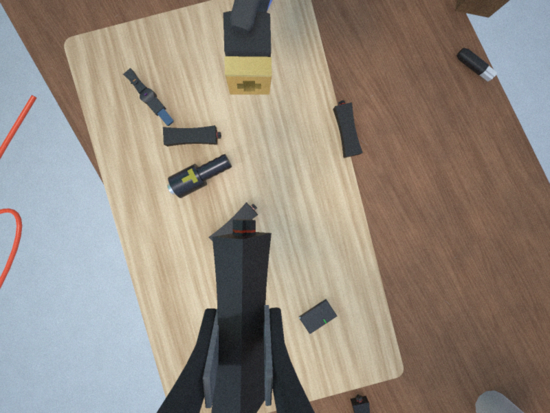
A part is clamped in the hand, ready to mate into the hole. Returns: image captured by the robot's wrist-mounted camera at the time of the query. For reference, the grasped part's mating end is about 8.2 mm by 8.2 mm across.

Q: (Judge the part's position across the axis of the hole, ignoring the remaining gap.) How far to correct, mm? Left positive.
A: -3.4 mm
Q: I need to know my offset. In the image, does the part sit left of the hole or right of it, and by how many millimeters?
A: Left of it, 3.4 mm
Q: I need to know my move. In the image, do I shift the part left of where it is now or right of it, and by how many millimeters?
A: Right of it, 3.4 mm
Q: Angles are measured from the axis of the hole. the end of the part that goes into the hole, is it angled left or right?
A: right
